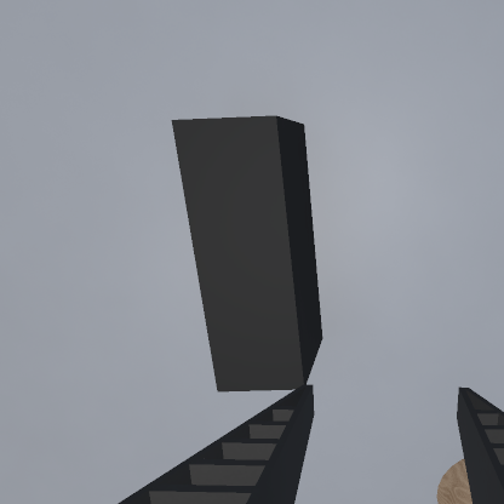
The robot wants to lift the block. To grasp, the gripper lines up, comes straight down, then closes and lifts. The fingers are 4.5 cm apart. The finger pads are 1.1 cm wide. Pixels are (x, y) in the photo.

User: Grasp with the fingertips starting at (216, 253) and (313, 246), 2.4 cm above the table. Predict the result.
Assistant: It's held firmly, and lifts cleanly.
